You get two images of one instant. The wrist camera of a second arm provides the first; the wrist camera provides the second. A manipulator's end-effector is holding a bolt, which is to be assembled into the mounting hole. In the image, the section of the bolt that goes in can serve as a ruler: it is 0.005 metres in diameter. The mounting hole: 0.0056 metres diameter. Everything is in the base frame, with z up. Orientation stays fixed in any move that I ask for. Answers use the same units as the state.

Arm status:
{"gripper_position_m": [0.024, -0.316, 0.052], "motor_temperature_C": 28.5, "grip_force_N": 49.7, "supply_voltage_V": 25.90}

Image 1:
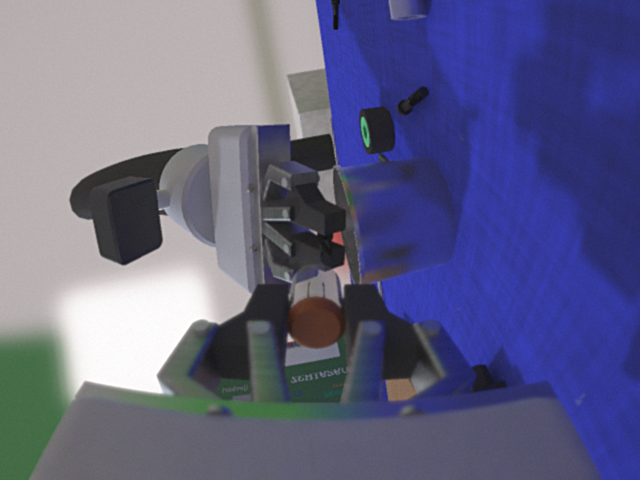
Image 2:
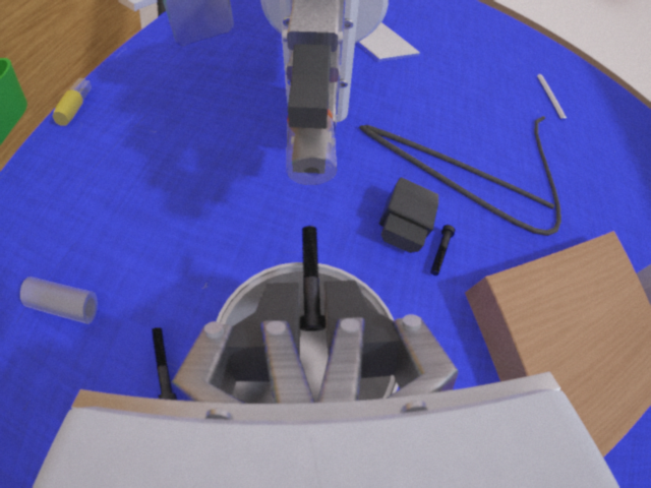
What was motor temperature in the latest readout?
28.5 C
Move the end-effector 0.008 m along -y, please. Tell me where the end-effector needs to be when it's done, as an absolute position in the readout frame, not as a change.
[0.024, -0.324, 0.052]
